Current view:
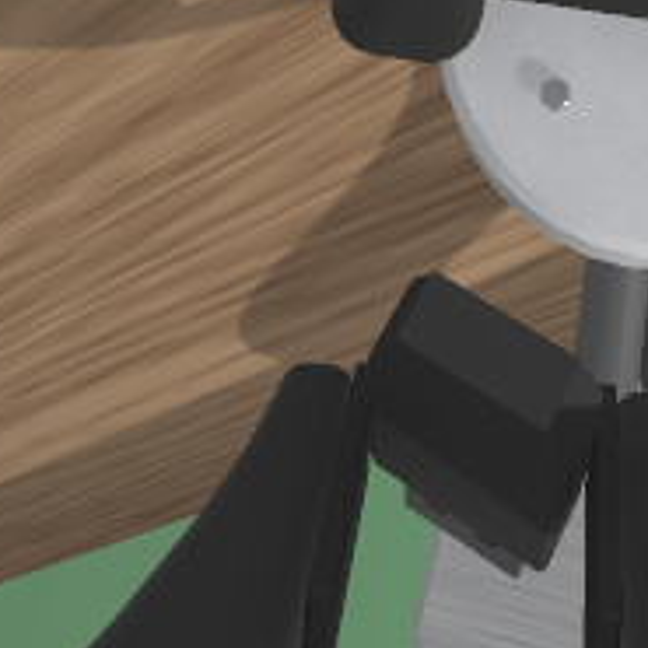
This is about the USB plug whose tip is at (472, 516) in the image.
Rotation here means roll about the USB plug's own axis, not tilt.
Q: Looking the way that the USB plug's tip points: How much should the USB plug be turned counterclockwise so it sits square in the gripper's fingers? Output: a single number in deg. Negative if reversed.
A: 24.5
